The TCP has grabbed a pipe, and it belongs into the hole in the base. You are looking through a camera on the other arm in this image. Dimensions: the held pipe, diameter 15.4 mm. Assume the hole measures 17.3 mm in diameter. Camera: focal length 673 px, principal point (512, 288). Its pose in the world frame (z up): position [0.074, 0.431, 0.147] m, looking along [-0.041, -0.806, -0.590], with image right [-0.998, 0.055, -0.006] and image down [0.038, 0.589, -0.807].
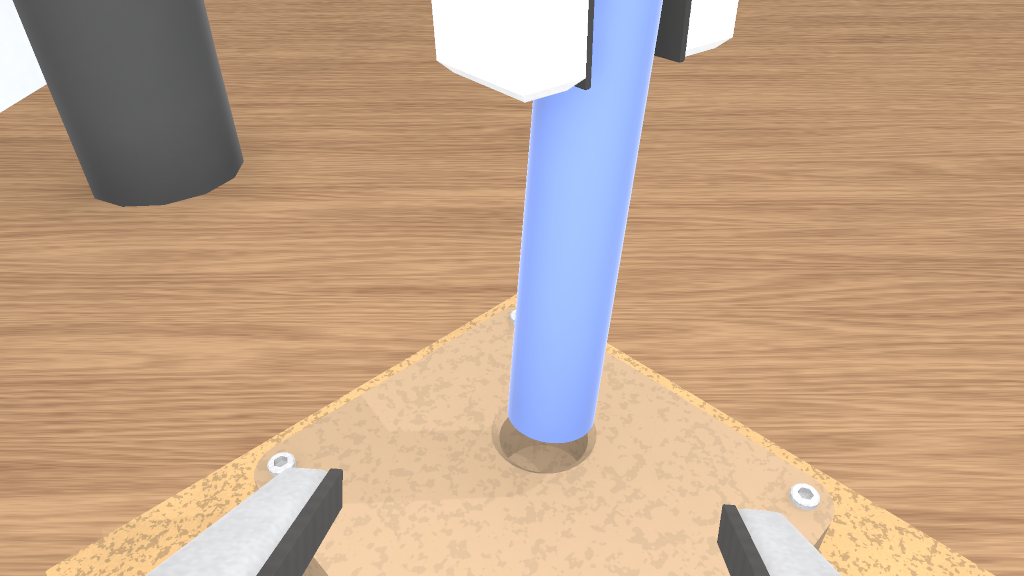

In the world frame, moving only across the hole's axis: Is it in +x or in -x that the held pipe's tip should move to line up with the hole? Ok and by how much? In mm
0 mm
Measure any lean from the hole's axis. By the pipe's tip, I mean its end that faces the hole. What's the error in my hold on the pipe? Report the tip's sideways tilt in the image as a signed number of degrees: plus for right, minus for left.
-3.7°
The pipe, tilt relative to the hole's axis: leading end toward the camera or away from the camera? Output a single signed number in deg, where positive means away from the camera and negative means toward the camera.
-7.1
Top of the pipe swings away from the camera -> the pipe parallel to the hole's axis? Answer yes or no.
No
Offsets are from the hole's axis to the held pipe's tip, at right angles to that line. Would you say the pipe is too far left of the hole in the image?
No
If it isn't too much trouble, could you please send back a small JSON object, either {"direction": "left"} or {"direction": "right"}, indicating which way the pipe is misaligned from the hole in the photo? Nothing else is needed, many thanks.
{"direction": "right"}
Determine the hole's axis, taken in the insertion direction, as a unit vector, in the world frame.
[0.00, 0.00, -1.00]
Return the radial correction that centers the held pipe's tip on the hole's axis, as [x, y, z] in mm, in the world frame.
[0.5, -5.8, 0.0]
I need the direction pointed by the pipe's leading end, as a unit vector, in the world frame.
[0.08, 0.11, -0.99]
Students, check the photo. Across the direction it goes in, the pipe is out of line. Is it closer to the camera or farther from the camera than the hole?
Closer
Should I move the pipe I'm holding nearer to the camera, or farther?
I should move it farther.
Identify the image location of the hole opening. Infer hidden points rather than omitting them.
(543, 431)
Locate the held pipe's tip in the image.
(550, 413)
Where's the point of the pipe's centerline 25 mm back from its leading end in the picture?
(565, 291)
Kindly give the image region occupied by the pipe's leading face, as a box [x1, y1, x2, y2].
[507, 386, 594, 443]
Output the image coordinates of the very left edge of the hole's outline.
(499, 428)
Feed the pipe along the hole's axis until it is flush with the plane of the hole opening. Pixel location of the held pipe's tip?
(549, 454)
